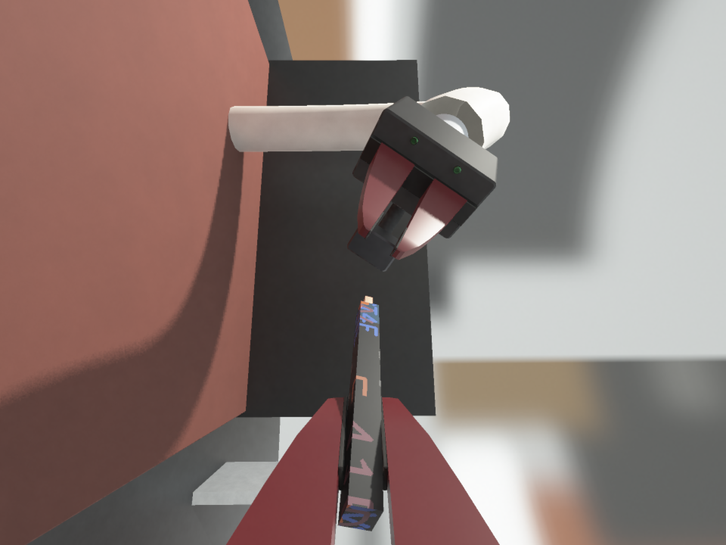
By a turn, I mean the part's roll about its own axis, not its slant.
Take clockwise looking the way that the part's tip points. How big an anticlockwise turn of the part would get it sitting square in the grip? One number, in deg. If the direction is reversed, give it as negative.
15
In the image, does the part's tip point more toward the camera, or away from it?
Away
